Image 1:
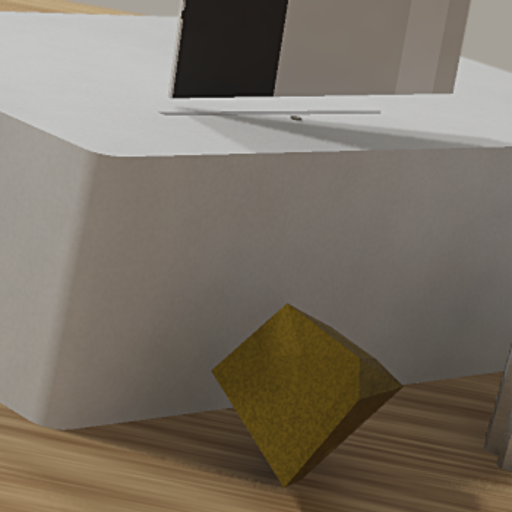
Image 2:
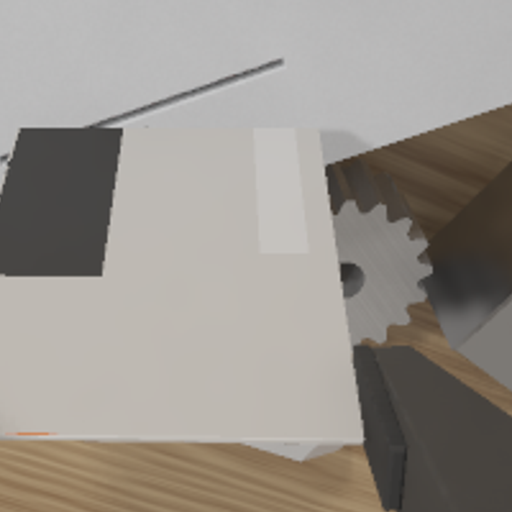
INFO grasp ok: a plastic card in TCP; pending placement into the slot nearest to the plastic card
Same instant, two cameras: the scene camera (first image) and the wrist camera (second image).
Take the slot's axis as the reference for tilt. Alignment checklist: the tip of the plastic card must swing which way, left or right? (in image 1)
left
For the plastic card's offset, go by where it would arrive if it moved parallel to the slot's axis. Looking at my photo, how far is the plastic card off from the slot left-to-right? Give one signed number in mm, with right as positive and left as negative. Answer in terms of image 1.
+5 mm
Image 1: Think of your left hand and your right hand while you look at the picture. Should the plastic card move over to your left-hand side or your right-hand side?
It should move over to the left-hand side.
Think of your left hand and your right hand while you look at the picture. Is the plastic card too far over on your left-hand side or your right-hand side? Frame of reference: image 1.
It's too far over on the right-hand side.
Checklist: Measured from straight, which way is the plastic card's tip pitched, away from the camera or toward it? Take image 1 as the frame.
The tip is pitched 5° away from the camera.
